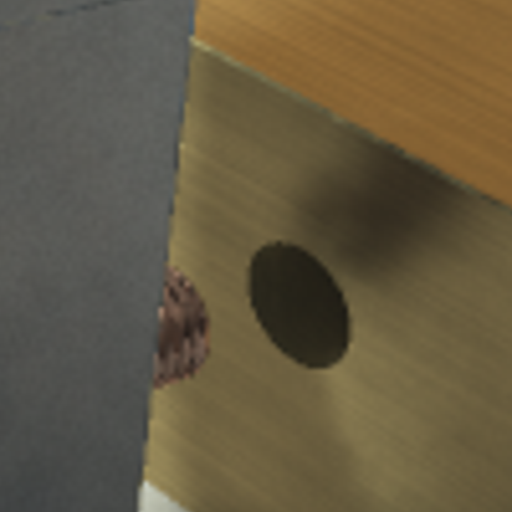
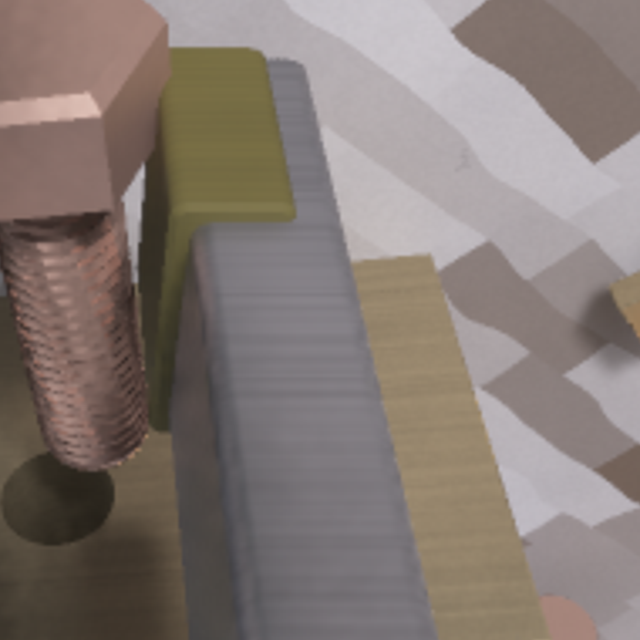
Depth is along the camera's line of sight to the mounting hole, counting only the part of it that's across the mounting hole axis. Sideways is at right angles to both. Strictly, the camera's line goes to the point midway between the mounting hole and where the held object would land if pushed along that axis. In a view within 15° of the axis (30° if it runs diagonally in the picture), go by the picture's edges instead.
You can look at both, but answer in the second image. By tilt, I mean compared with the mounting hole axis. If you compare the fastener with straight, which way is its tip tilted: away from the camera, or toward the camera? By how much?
Away from the camera, 7.0 degrees
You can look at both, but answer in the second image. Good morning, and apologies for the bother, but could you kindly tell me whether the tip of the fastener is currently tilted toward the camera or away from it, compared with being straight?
Away
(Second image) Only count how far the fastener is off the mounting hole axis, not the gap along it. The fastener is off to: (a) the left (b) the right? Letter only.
b
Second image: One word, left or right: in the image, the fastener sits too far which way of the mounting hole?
right
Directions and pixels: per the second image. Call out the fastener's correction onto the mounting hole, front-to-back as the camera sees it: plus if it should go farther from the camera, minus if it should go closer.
+0.9 mm
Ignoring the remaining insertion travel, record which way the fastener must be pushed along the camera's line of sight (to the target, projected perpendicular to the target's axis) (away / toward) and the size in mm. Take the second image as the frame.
Away, 0.9 mm
